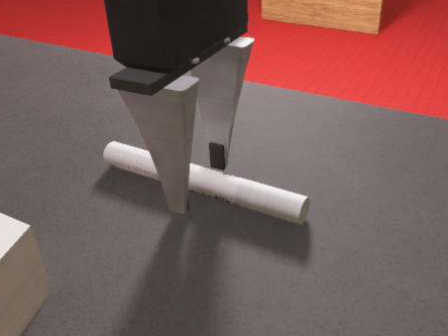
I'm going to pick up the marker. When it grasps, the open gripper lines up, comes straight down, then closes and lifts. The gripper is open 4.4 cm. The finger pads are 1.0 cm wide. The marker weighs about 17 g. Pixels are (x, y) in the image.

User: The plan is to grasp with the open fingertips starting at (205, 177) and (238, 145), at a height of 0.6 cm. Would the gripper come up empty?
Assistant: Yes.
